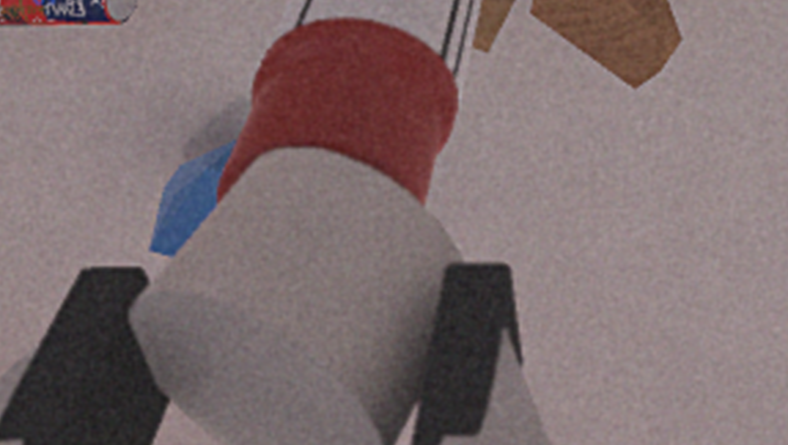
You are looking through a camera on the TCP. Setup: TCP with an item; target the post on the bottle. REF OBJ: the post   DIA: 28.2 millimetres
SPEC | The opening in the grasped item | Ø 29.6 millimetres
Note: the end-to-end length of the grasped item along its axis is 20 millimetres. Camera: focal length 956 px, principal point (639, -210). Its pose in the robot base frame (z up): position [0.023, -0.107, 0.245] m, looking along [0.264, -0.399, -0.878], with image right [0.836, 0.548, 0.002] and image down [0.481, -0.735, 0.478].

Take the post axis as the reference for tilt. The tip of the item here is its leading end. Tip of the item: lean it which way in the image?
Left
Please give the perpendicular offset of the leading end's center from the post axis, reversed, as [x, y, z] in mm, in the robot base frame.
[-3.1, -11.6, 0.0]
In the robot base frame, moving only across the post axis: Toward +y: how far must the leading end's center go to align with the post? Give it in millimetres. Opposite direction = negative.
-12
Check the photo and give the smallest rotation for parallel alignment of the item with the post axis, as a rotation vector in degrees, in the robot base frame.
[-10, 16, 0]
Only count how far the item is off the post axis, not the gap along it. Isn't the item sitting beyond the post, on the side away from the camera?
No
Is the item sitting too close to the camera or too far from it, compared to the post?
Too close
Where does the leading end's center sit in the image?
(355, 242)
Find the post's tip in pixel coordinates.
(318, 212)
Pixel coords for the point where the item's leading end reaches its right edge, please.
(467, 307)
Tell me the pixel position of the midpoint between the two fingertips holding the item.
(310, 315)
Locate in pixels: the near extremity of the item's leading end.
(375, 168)
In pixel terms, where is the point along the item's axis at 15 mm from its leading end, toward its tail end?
(279, 355)
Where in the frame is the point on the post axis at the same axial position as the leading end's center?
(295, 282)
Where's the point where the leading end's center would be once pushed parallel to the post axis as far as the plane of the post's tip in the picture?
(375, 173)
